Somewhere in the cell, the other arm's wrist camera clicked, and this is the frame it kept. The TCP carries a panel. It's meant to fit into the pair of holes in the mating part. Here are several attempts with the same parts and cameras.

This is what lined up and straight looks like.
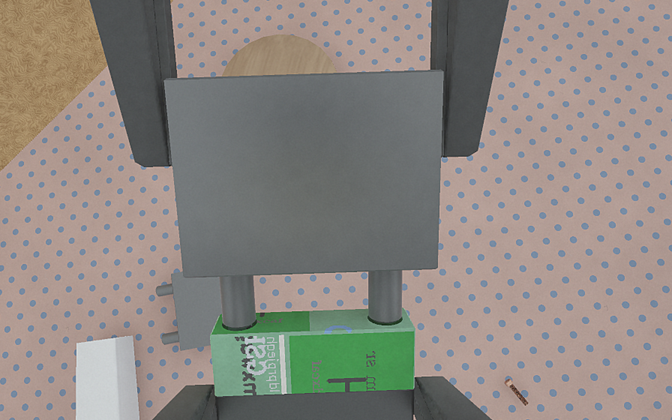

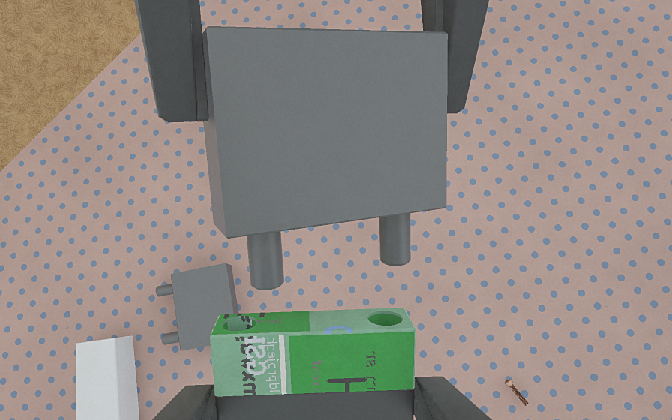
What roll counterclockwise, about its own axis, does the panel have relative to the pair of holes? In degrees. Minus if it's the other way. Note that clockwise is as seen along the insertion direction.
+21
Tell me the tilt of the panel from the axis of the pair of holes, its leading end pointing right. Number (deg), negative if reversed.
+1
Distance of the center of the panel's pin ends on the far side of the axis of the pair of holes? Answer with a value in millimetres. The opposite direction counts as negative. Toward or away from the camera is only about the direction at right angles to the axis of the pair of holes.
+6.3
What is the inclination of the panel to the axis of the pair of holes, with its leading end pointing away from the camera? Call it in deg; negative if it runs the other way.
-1
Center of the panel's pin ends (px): (335,272)
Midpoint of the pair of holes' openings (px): (312,320)
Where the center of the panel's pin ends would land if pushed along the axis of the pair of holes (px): (335,308)

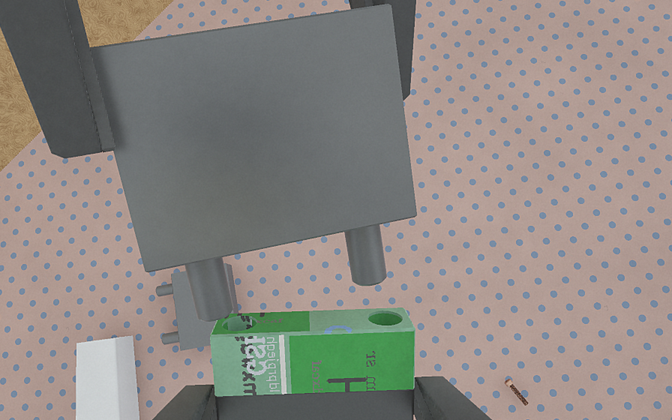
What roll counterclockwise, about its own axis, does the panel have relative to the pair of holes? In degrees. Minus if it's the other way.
+8
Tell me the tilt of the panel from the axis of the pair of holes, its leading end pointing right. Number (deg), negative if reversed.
+8
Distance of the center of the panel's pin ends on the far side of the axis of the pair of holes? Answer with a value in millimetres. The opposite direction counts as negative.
-5.8
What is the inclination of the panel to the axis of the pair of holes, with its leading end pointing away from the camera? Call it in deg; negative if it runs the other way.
0
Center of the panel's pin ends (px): (294,297)
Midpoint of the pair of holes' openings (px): (312,320)
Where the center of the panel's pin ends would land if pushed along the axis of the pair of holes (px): (296,333)

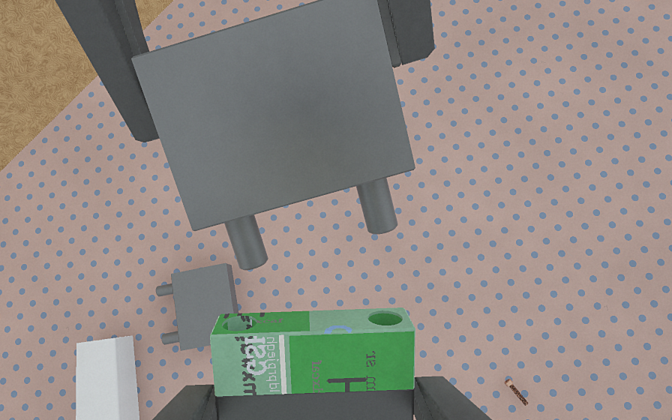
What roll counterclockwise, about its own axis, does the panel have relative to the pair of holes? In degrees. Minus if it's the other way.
-1
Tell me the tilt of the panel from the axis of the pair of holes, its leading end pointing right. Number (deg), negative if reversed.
+14
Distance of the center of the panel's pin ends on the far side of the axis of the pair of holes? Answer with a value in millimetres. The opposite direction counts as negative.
+11.8
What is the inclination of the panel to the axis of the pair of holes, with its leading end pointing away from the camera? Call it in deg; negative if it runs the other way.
+1
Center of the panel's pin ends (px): (318,247)
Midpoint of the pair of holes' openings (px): (312,320)
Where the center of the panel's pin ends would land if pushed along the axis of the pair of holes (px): (320,299)

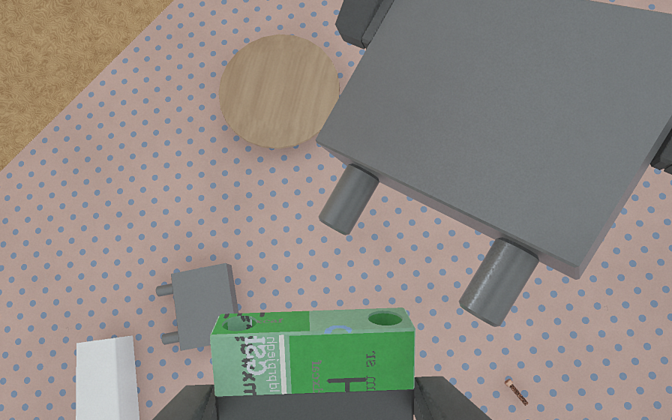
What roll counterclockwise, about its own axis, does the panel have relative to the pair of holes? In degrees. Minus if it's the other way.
-38
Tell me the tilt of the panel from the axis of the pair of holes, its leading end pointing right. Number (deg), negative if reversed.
-31
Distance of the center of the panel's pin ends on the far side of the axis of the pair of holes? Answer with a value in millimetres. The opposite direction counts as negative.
-12.4
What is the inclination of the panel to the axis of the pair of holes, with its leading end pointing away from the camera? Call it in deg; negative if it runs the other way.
-12
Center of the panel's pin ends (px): (397,267)
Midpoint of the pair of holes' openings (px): (312,320)
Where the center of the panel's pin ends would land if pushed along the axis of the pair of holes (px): (396,349)

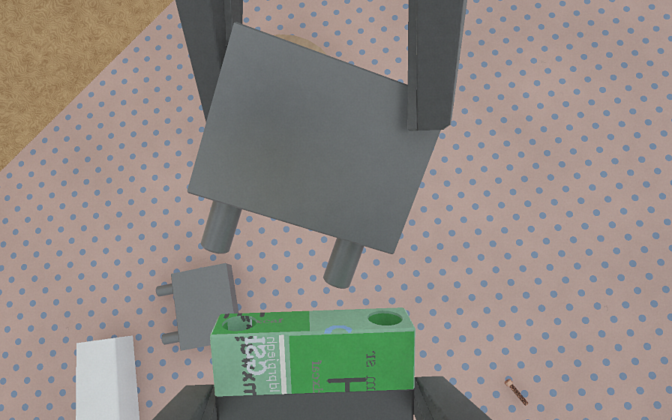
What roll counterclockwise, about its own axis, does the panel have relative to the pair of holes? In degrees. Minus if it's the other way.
+4
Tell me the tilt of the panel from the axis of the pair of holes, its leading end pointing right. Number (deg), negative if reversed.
-20
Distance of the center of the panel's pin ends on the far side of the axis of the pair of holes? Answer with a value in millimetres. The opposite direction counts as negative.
+17.2
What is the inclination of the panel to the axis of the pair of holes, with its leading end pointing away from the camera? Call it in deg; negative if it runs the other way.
0
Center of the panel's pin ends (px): (276,266)
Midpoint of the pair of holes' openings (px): (312,320)
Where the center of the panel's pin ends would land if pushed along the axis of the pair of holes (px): (277,293)

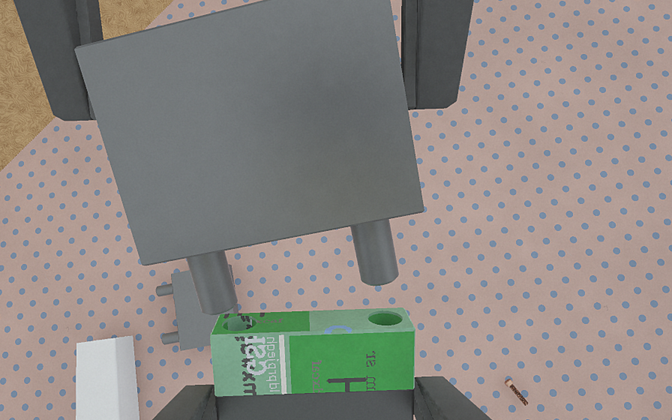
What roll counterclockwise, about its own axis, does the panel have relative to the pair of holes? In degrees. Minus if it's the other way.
-4
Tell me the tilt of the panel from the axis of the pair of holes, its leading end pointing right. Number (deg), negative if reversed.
+10
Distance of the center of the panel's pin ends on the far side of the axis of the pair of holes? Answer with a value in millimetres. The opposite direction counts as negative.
-9.4
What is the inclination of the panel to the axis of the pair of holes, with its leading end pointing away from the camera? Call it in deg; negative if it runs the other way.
0
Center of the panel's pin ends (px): (298,294)
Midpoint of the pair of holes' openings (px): (312,320)
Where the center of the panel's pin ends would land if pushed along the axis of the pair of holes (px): (300,341)

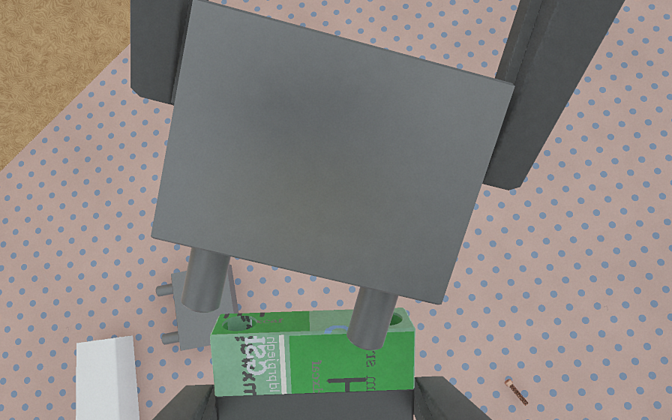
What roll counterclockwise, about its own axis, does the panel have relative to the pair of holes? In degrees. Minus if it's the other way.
0
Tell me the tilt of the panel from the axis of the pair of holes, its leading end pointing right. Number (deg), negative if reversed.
-16
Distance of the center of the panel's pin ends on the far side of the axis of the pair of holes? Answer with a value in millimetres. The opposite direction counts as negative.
-12.3
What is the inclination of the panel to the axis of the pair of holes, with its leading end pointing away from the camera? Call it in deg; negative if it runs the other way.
+1
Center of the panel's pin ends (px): (282,323)
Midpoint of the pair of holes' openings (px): (312,320)
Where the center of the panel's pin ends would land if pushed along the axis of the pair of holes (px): (284,349)
